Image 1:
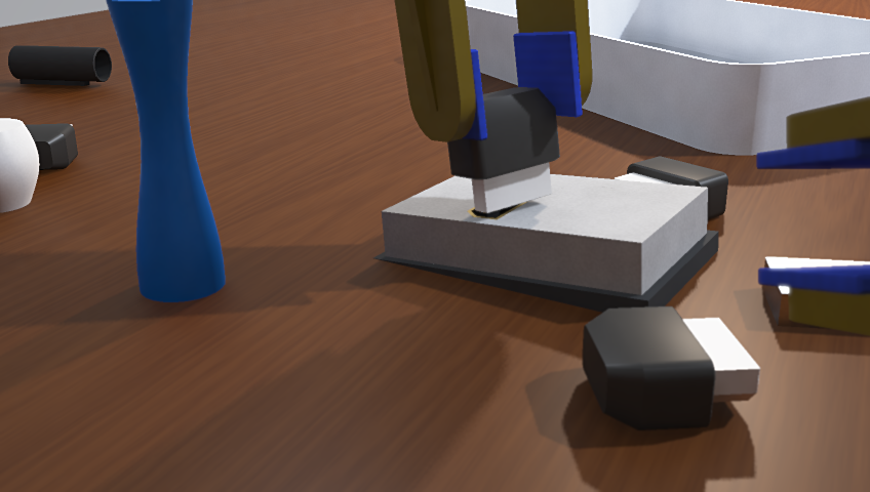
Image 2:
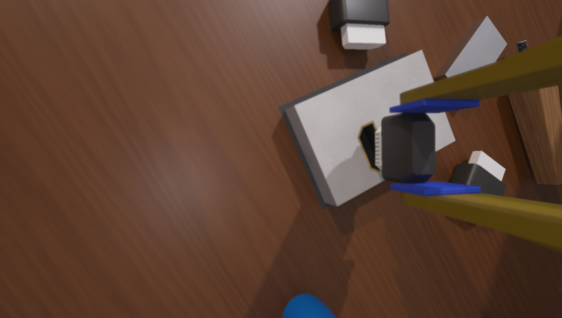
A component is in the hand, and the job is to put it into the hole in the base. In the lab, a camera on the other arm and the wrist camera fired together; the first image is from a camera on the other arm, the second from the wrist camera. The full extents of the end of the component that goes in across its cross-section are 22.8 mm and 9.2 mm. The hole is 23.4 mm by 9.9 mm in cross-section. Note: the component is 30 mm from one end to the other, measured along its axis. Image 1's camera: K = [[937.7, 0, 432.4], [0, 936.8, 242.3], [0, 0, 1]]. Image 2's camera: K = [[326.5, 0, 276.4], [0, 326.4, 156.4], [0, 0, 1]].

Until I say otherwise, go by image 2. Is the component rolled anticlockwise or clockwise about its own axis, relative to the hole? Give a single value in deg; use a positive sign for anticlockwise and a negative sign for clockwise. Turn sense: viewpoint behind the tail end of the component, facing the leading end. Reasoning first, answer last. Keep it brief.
Across its leading end, its midline runs from (383, 125) to (383, 171)
Matched to the hole, that would run from (374, 127) to (392, 169)
So it's rolled about 23° clockwise
Final answer: -23
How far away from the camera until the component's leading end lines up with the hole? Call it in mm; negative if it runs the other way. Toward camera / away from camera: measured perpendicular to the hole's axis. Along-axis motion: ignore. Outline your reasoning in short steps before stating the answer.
Image 2: leading end at (383, 148), hole at (373, 148)
Image 1: leading end at (509, 201), hole at (500, 204)
Let g be the gap along the axis, d the offset away from image 2's camera, and s the offset downward in image 2
s ≈ 0.2 mm
In image 2 it looks 4.8 mm out along the axis: 0.55 g + 0.84 d = 4.8
In image 1 it looks 0.7 mm out along the axis: 0.96 g - 0.22 d - 0.18 s = 0.7
Solving: g = 1.8 mm, d = 4.5 mm
Final answer: -4.5
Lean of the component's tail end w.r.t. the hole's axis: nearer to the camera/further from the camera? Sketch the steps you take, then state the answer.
If it were straight, the component would be seen about 35° from end-on
It's seen about 31° from end-on
Its tail end leans 35 - 31 = 4° nearer to the camera, so its leading end points further from the camera
Final answer: nearer
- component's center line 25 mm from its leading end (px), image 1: (500, 112)
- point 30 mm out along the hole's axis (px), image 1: (495, 99)
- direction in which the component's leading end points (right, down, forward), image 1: [0.12, 0.95, 0.27]
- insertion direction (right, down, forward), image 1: [0.07, 0.95, 0.32]
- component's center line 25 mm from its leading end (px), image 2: (416, 147)
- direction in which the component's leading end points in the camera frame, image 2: [-0.22, -0.01, 0.97]
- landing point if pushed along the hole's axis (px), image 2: (381, 148)
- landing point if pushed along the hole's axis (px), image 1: (510, 208)
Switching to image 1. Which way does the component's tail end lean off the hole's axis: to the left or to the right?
left
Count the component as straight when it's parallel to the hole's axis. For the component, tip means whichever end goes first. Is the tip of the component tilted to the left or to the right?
The tip is tilted to the right.
